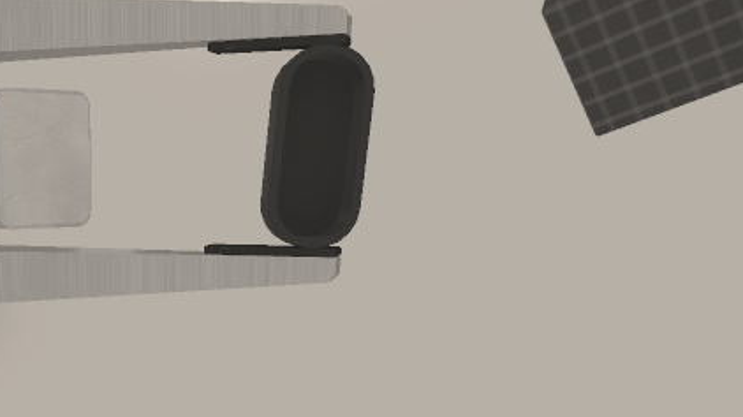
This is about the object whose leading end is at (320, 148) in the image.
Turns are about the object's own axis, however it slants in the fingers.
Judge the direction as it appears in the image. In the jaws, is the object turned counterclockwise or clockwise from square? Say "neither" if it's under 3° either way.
clockwise
